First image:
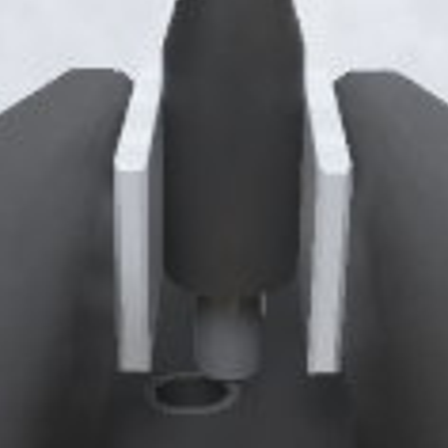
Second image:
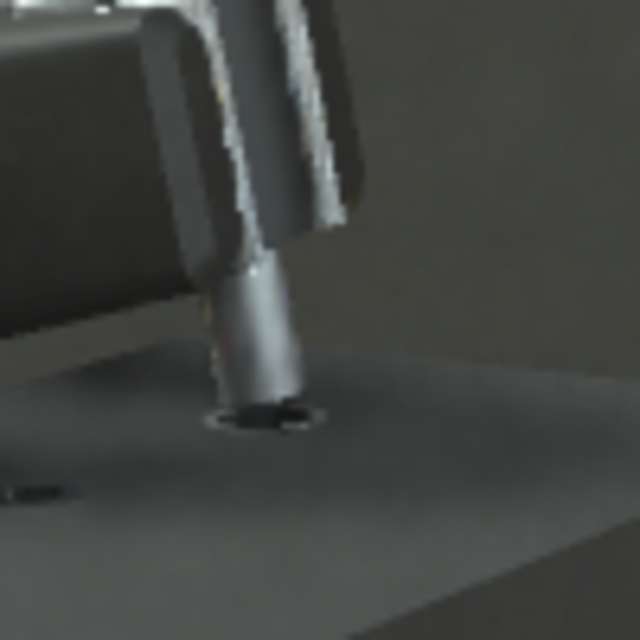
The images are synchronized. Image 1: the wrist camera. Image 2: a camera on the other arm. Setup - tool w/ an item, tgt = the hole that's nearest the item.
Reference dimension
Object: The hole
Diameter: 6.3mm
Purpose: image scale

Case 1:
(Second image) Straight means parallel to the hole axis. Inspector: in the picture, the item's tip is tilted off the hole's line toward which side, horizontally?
Right
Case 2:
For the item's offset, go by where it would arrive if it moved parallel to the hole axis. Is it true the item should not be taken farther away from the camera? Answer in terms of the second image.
No
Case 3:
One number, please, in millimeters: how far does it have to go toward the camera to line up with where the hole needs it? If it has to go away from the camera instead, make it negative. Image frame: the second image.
-3.4 mm
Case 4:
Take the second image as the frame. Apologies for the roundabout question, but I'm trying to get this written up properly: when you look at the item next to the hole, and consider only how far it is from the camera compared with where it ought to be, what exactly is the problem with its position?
It's too close to the camera
